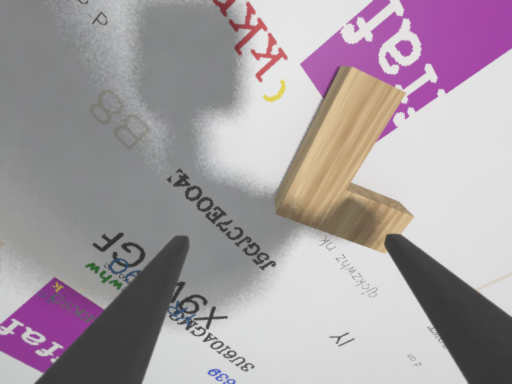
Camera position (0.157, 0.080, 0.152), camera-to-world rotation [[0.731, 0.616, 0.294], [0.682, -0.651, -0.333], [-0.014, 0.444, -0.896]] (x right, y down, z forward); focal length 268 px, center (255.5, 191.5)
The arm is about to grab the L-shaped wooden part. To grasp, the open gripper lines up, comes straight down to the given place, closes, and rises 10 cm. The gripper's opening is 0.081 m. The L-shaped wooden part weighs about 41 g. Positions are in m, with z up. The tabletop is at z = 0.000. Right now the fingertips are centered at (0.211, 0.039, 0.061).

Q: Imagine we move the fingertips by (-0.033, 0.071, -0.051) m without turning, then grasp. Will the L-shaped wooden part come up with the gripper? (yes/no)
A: no

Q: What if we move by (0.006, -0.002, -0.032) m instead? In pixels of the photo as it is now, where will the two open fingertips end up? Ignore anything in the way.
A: (210, 213) and (363, 212)

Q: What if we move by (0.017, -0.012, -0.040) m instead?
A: (216, 227) and (355, 226)

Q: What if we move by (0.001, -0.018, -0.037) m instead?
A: (186, 220) and (330, 219)

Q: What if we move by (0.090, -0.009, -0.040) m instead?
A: (304, 289) and (429, 288)

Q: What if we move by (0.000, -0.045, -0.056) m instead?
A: (168, 230) and (291, 229)

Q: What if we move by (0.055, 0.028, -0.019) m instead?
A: (317, 246) and (479, 245)

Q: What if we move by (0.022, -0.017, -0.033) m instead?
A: (216, 245) and (358, 244)

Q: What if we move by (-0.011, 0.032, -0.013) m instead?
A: (221, 160) and (422, 157)
